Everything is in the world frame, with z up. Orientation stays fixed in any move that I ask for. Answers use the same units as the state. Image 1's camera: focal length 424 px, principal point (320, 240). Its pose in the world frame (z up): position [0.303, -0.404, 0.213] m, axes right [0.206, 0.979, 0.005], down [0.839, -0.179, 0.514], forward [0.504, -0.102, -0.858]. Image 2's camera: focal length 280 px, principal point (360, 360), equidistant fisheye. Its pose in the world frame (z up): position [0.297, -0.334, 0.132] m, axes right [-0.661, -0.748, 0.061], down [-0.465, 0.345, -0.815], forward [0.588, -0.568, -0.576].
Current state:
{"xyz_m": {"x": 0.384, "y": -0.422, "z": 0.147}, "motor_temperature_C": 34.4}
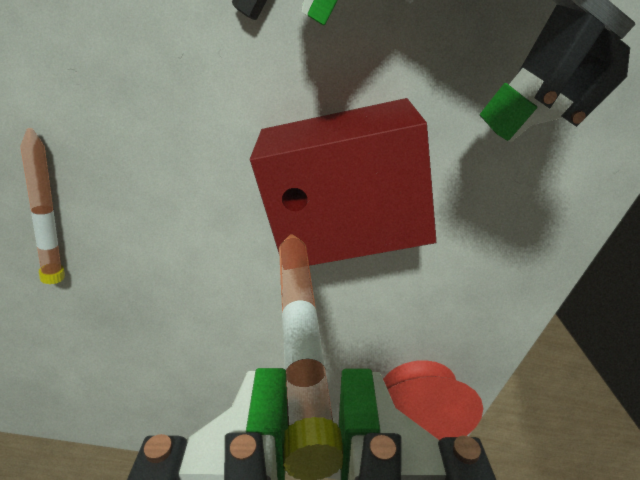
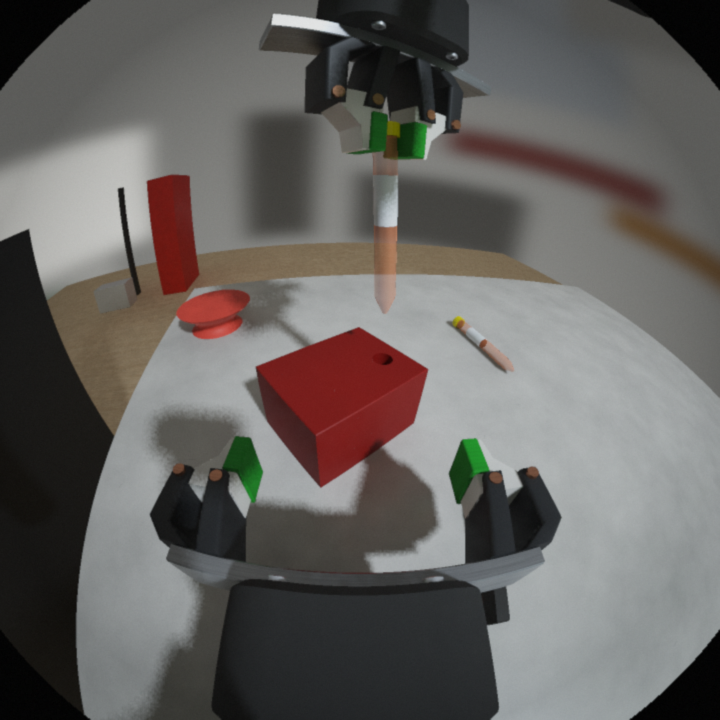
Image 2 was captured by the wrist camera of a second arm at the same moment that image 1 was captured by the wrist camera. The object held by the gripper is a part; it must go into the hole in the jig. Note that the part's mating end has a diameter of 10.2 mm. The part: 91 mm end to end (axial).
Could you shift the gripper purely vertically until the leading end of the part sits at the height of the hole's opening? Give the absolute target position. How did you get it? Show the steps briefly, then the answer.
Now at {"x": 0.384, "y": -0.422, "z": 0.147}
Move by {"x": 0.000, "y": 0.000, "z": -0.027}
x: 0.384 + 0.000 = 0.384
y: -0.422 + 0.000 = -0.422
z: 0.147 - 0.027 = 0.120
Final answer: {"x": 0.384, "y": -0.422, "z": 0.120}
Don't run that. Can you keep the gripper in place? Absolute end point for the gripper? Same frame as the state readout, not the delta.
{"x": 0.384, "y": -0.422, "z": 0.147}
